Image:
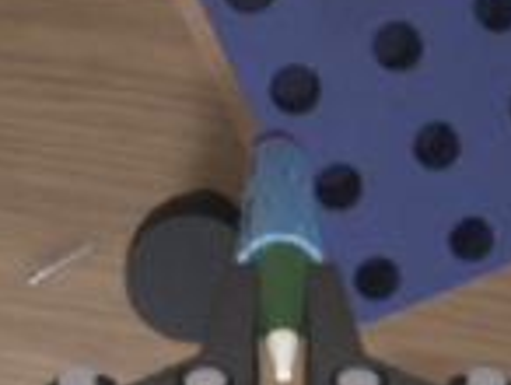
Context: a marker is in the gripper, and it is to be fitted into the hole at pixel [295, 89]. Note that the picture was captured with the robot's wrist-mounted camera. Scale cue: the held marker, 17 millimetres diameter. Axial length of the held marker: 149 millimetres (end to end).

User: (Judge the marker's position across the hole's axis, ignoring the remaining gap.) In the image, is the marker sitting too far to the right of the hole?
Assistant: No
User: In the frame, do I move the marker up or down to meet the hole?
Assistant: up
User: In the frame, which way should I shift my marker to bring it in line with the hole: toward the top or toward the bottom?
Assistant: top
